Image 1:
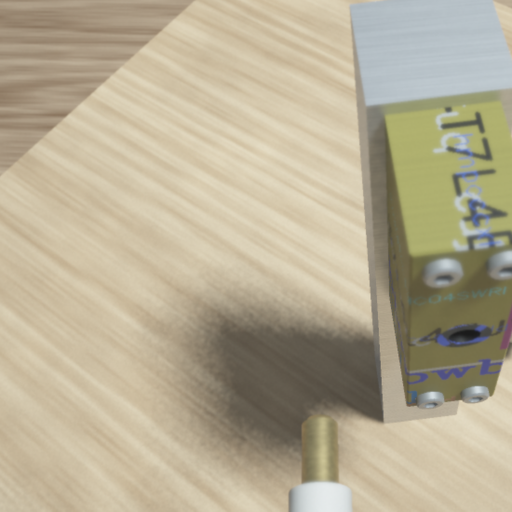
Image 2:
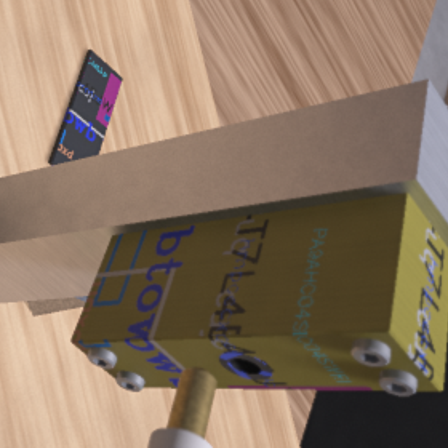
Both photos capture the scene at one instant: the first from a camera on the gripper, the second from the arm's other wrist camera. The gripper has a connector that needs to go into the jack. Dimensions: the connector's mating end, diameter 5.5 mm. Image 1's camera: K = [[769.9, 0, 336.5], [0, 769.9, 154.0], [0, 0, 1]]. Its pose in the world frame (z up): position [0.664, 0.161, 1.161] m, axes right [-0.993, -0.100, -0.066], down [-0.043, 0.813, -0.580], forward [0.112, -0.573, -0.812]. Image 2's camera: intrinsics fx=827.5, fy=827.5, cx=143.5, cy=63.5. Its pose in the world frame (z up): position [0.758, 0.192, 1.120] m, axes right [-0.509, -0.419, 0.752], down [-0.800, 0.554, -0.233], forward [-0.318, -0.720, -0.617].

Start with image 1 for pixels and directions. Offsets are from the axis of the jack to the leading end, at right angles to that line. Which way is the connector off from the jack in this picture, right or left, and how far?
Left, 26.1 mm
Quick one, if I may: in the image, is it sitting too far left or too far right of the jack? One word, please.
left
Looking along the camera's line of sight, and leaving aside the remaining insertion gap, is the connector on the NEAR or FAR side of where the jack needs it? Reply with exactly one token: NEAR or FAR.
NEAR
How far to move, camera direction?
14.6 mm away from the camera.
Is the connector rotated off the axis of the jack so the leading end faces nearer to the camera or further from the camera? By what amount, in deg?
6 deg further
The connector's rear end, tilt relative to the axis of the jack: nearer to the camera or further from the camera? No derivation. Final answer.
nearer
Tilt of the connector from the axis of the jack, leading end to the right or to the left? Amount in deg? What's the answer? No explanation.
4 deg right
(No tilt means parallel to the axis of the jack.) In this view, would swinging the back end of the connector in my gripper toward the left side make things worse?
Yes
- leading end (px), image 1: (320, 419)
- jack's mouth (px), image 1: (464, 335)
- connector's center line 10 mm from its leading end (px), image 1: (320, 486)
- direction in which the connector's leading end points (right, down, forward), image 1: [-0.02, -0.75, 0.66]
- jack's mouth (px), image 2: (245, 366)
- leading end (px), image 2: (199, 374)
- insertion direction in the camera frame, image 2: [0.31, -0.70, 0.64]
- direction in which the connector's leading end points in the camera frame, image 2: [0.27, -0.62, 0.74]
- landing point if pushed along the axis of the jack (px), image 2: (225, 281)
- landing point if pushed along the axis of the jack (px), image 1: (311, 325)
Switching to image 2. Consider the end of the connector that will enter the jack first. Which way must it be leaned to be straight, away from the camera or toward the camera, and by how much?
Toward the camera, 7°
